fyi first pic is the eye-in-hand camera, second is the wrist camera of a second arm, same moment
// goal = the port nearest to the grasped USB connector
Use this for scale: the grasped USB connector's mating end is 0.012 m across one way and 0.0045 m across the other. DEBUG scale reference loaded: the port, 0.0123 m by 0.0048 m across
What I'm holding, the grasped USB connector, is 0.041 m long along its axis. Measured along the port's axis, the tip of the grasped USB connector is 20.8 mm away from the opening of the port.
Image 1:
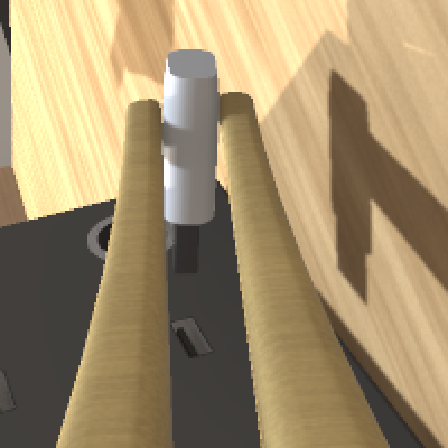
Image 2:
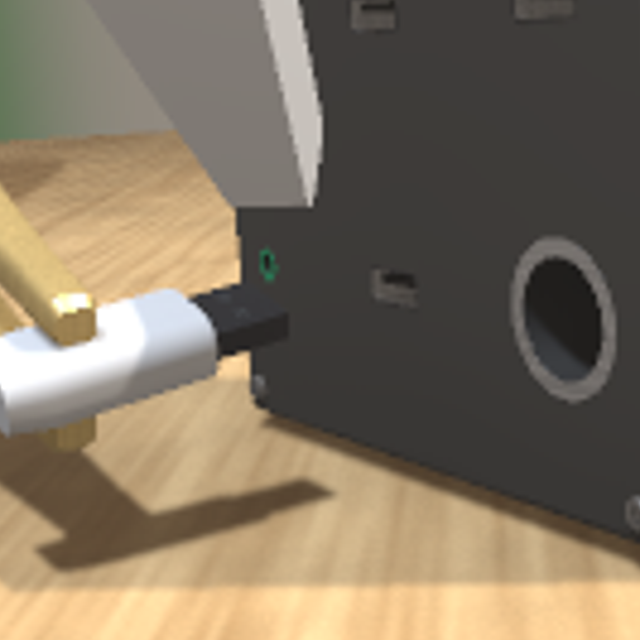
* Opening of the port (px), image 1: [191, 337]
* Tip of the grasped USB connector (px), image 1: [185, 257]
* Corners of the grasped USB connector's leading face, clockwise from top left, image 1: [172, 241], [195, 241], [197, 274], [174, 274]
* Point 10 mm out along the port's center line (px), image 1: [187, 298]
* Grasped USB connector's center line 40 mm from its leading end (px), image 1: [191, 70]
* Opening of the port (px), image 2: [394, 288]
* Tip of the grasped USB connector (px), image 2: [268, 308]
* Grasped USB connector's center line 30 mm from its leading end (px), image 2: [71, 367]
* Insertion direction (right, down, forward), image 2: [0.79, -0.17, 0.58]
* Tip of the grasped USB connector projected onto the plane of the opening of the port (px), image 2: [390, 287]
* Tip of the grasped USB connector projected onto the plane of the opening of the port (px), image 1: [192, 340]

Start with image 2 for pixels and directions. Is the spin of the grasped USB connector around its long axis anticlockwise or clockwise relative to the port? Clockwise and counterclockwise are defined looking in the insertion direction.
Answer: Clockwise

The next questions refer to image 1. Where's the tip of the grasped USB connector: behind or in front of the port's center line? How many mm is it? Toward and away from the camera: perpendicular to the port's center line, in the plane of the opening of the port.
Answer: In front, 1.1 mm
